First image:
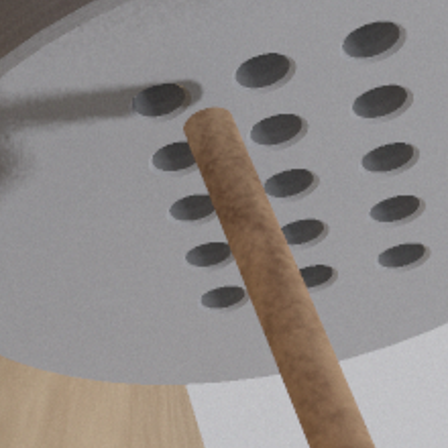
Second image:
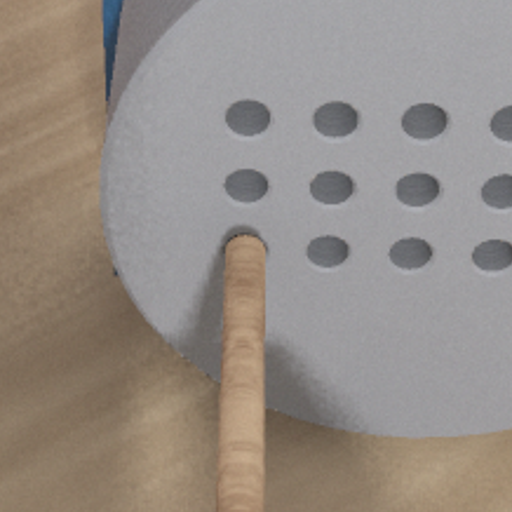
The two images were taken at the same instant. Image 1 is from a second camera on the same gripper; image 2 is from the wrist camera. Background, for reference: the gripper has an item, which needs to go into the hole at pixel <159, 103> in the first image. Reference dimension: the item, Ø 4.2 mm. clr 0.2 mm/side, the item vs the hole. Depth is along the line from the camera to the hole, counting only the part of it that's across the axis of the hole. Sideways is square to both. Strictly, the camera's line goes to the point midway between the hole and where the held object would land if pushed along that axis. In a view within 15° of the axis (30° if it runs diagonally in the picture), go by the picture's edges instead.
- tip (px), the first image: (207, 121)
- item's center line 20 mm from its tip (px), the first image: (284, 307)
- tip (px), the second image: (245, 249)
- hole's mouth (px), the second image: (245, 252)
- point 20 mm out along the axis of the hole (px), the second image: (242, 385)
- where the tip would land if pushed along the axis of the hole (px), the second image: (245, 229)
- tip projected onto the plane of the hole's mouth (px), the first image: (197, 93)

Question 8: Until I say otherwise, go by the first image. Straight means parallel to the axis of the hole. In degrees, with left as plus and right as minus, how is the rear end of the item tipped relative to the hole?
-3°

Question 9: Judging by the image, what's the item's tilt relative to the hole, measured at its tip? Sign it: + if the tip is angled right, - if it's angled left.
-3°

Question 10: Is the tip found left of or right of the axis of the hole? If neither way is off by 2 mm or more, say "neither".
right

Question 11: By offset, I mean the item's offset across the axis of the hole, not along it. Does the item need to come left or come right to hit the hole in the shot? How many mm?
Left, 3.4 mm

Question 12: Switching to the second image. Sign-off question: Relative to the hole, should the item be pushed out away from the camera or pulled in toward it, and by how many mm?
Out away from the camera, 3.4 mm

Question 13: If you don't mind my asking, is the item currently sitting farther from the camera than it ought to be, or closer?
closer
